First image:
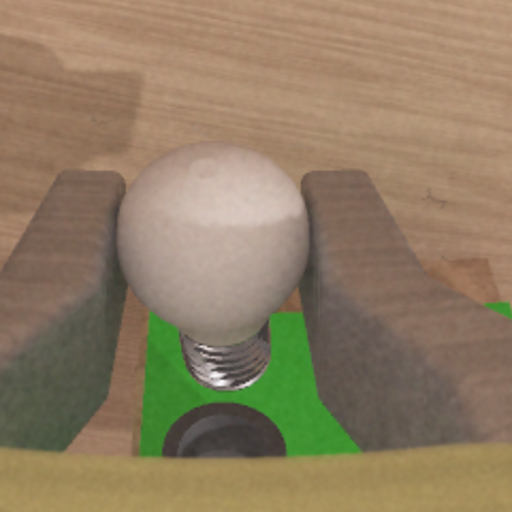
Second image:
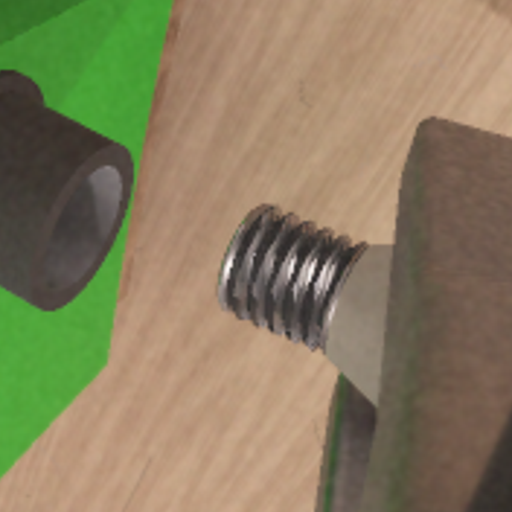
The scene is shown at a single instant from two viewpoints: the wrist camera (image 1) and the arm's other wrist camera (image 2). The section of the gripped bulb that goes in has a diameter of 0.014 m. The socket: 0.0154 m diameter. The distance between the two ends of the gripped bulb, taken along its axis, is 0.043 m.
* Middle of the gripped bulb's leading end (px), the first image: (227, 357)
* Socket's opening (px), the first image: (224, 452)
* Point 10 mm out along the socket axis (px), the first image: (226, 424)
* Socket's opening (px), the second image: (84, 228)
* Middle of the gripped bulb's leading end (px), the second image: (244, 256)
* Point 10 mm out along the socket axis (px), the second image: (157, 268)
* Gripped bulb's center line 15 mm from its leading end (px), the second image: (361, 306)
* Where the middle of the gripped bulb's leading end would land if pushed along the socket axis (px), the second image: (125, 195)
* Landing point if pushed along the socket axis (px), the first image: (224, 409)
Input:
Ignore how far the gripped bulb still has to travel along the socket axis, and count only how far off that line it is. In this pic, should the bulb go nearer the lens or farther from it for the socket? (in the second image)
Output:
Nearer
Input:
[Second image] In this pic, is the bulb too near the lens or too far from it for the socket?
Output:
Too far
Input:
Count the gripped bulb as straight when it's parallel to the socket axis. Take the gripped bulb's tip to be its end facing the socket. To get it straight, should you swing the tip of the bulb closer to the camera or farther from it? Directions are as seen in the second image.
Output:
closer
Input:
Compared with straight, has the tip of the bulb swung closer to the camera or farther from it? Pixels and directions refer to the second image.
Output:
farther
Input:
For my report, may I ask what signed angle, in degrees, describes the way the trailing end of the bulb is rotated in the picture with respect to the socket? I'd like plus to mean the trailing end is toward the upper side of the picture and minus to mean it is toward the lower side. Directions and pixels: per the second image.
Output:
+3°
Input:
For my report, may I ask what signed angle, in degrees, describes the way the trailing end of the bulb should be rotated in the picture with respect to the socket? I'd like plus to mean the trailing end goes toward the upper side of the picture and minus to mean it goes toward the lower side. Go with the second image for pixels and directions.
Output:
-3°
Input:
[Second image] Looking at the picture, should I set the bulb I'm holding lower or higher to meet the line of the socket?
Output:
lower
